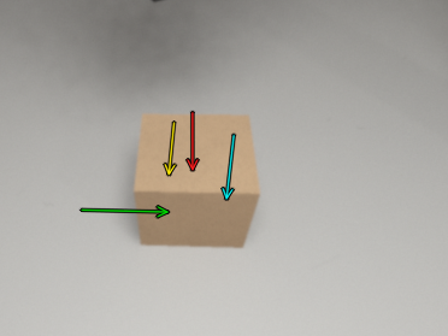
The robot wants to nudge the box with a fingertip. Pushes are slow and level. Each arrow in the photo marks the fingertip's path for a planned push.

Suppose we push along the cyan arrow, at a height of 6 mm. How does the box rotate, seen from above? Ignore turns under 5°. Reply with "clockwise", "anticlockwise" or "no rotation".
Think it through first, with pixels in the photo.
The push goes from (233, 135) to (226, 198).
In the photo, it goes mostly down.
The center of mass is at (193, 181). Projected to the push's height, it's at (191, 203).
The push's line passes right of the center of mass.
Pushing down, right of the center of mass, turns it clockwise.
Answer: clockwise
